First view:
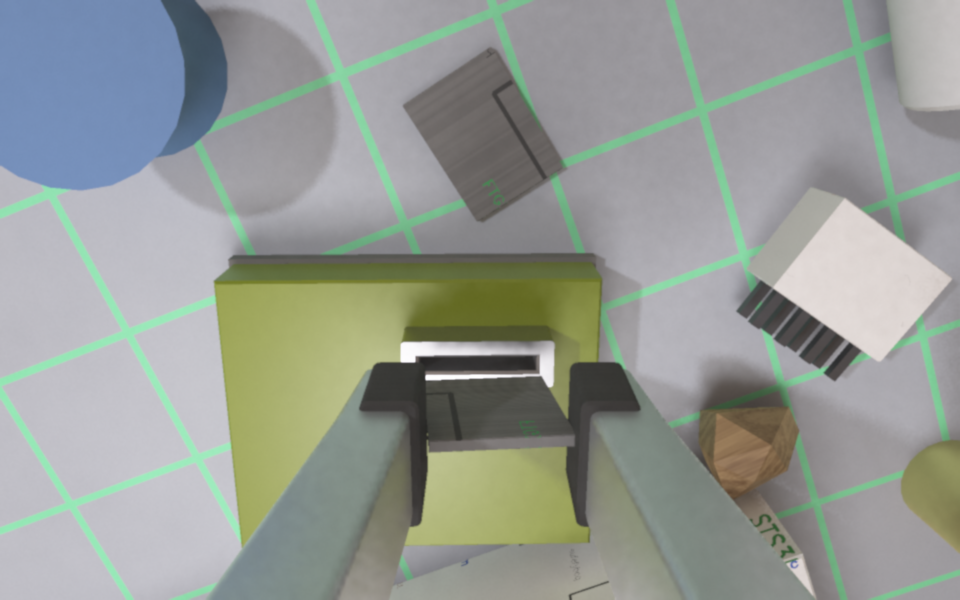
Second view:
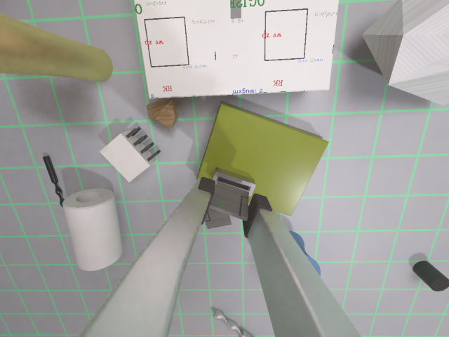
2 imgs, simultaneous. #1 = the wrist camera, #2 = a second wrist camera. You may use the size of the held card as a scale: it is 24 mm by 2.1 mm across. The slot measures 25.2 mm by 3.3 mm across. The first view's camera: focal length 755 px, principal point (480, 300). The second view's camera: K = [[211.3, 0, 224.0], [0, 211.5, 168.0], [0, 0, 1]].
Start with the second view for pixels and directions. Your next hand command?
Swing the held card's tail end 6° right and 3° toward the camera, pivoting on its leading end. Shift the held card 0.6 mm right and 0.9 mm away from the camera. Then push it straight in.
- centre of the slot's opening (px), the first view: (477, 365)
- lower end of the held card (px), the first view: (482, 382)
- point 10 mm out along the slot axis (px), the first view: (478, 383)
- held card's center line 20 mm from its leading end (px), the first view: (494, 417)
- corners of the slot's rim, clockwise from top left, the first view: (418, 358), (537, 357), (536, 371), (418, 372)
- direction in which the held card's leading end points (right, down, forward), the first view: [-0.10, -0.20, 0.97]
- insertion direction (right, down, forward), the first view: [-0.02, -0.29, 0.96]
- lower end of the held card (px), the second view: (232, 187)
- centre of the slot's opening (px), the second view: (233, 184)
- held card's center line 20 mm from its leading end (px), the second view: (229, 202)
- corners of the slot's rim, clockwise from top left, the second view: (218, 177), (249, 187), (248, 191), (217, 181)
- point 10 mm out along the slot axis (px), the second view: (233, 189)
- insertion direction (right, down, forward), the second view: [0.03, -0.33, 0.94]
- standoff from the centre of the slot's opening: 8.0 mm
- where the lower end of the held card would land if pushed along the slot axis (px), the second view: (232, 183)
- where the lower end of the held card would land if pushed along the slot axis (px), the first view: (481, 367)

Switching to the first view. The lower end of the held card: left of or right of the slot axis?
right

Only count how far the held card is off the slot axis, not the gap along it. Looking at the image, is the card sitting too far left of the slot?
No

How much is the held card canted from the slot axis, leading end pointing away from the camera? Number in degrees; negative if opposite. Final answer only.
5

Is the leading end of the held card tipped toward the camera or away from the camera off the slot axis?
away

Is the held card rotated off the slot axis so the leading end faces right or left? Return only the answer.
left
